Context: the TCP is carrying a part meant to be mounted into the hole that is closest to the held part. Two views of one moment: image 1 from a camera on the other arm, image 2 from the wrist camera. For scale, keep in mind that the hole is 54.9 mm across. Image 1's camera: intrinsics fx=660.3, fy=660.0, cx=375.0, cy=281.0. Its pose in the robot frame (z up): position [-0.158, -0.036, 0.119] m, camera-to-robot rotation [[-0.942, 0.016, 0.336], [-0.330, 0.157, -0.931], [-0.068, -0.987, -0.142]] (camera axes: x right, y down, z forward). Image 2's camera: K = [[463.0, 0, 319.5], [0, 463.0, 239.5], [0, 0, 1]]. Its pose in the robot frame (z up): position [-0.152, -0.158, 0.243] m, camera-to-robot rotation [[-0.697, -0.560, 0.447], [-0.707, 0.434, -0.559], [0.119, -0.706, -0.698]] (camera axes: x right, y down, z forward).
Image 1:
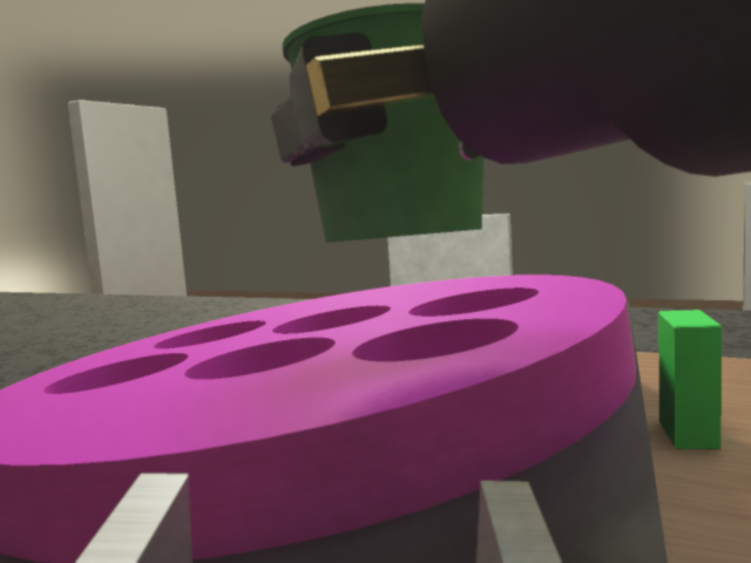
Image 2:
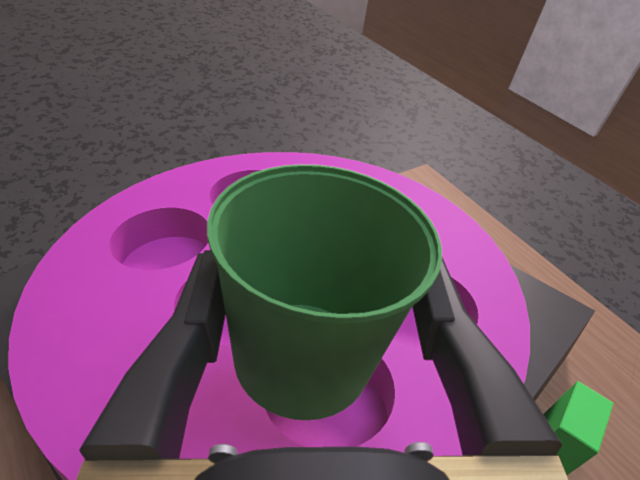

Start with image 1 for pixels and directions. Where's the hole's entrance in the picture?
[434, 338]
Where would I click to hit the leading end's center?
[403, 236]
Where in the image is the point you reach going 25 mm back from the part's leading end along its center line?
[396, 152]
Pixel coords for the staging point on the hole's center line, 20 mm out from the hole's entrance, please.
[423, 278]
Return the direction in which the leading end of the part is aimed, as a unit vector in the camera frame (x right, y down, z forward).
[0.08, 0.99, 0.07]
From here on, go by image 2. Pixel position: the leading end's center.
[302, 356]
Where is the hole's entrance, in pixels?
[328, 385]
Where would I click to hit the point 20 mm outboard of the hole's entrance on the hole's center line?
[330, 355]
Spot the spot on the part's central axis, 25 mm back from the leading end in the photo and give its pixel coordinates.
[311, 308]
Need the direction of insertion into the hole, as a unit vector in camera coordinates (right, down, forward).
[-0.04, 0.77, 0.64]
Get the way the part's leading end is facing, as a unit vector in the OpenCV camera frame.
[-0.14, 0.76, 0.64]
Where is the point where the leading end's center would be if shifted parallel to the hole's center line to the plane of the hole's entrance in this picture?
[301, 410]
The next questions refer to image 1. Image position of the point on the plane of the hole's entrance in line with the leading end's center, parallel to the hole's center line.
[423, 350]
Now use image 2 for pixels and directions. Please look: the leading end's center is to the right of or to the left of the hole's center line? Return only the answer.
left
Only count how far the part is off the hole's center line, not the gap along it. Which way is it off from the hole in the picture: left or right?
Left
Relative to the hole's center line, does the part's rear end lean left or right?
right
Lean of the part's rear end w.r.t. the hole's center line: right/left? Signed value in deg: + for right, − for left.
6
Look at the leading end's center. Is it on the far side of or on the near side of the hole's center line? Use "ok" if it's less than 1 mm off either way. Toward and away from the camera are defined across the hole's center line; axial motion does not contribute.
near side
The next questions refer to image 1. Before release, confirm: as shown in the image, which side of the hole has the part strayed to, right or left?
Left
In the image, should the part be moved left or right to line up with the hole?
Right
